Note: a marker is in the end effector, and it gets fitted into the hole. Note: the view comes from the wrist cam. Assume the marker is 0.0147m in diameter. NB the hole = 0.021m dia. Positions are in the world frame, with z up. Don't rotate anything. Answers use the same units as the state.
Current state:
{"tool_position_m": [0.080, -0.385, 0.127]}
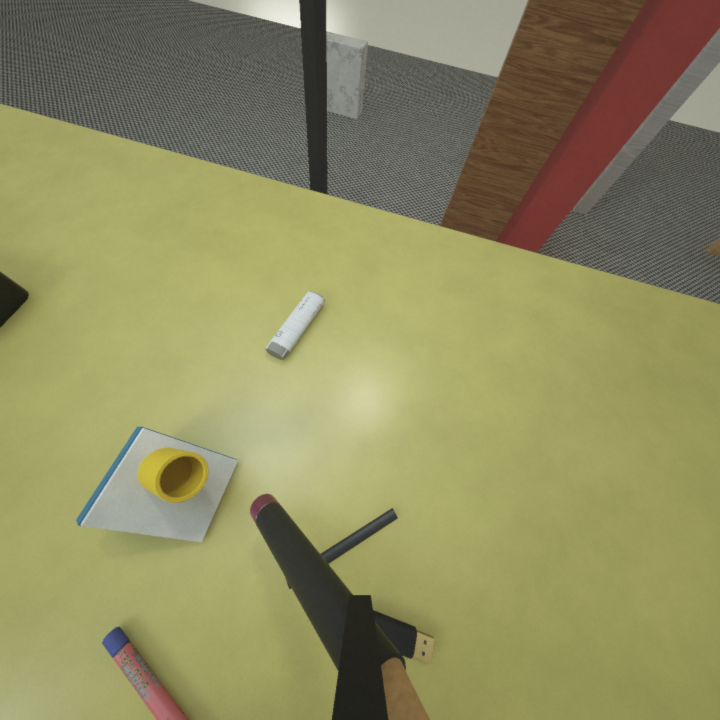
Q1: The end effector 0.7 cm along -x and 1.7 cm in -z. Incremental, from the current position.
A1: [-0.007, 0.000, -0.017]
